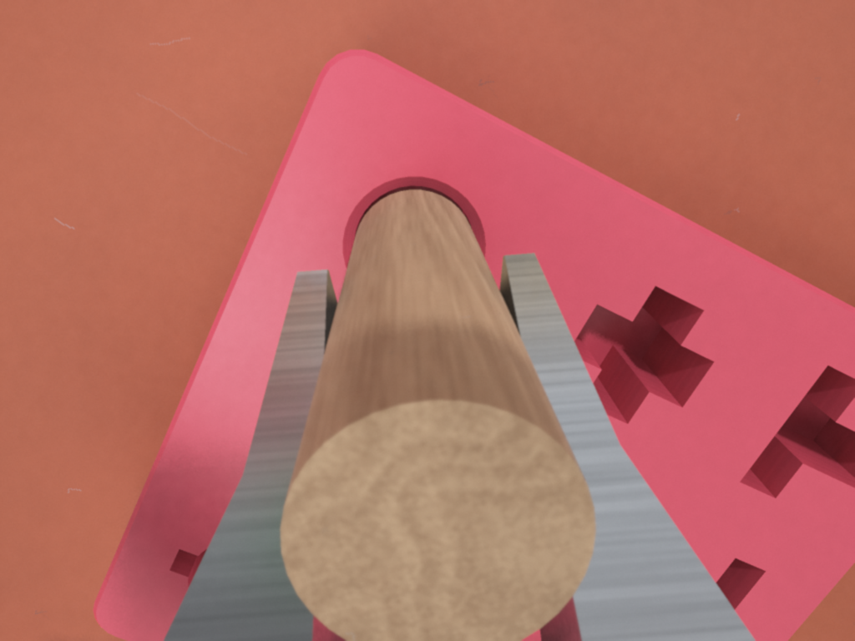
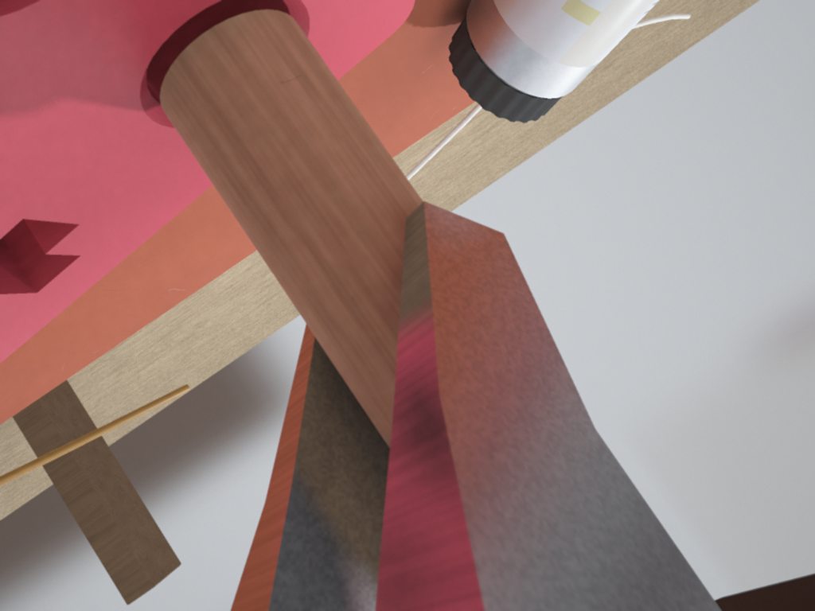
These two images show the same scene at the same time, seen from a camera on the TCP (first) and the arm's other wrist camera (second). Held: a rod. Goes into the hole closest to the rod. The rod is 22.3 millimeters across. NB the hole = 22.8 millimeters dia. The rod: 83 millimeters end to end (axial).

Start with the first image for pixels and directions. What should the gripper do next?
It's lined up and straight, so push it straight in.
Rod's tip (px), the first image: (414, 250)
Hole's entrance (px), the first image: (414, 248)
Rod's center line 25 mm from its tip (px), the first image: (418, 290)
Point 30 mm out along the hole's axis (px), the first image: (418, 299)
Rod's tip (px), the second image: (233, 71)
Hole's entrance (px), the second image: (229, 65)
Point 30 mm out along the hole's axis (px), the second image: (348, 237)
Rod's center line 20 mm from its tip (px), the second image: (312, 185)
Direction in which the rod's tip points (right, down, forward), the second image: [-0.57, -0.82, 0.09]
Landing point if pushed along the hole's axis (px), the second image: (229, 65)
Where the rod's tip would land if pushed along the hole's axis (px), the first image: (414, 248)

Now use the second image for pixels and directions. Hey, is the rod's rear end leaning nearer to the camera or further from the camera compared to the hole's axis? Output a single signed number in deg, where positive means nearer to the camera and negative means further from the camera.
0
